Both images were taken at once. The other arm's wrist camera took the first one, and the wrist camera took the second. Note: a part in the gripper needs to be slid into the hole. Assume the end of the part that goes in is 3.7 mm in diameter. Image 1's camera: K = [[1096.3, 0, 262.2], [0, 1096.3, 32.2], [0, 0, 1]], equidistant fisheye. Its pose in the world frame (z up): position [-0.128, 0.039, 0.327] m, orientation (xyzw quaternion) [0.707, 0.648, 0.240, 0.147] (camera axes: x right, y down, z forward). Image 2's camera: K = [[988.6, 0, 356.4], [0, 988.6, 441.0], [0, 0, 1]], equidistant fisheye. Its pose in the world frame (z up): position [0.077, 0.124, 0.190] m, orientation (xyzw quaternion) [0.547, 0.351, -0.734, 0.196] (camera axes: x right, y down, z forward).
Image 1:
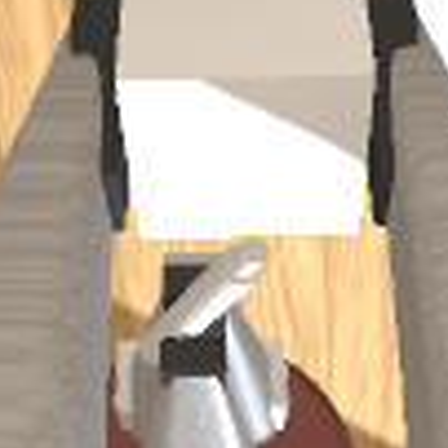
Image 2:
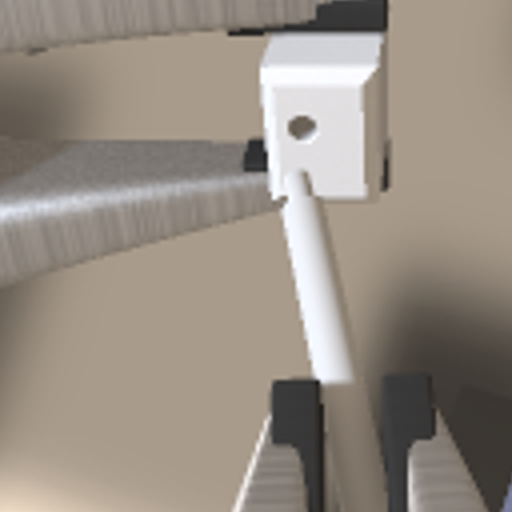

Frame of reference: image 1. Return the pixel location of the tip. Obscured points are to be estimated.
x=255, y=250

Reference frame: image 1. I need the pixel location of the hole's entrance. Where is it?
x=269, y=199

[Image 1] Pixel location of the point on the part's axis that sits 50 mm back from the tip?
x=167, y=336

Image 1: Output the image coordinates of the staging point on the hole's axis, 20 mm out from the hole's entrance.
x=269, y=288

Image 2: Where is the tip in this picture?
x=296, y=177

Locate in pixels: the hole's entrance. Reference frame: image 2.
x=303, y=129

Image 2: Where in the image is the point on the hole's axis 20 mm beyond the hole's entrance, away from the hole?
x=284, y=200

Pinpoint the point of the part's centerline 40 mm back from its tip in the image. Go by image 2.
x=348, y=425

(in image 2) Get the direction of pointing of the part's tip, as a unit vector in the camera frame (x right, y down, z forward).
[-0.19, -0.88, 0.44]

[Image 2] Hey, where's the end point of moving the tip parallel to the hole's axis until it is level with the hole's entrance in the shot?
x=306, y=138

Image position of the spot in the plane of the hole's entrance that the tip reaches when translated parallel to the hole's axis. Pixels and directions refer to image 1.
x=254, y=197

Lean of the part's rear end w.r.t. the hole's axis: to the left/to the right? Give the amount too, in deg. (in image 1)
left, 17.2 degrees

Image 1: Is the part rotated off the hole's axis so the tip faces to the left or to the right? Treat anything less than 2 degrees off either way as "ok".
right

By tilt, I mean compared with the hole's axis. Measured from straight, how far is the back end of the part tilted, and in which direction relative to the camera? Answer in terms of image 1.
15.1°, away from the camera

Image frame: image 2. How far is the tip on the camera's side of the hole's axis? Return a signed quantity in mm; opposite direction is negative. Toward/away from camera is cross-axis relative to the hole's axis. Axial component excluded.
-1

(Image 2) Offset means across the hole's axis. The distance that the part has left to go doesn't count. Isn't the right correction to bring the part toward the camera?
Yes
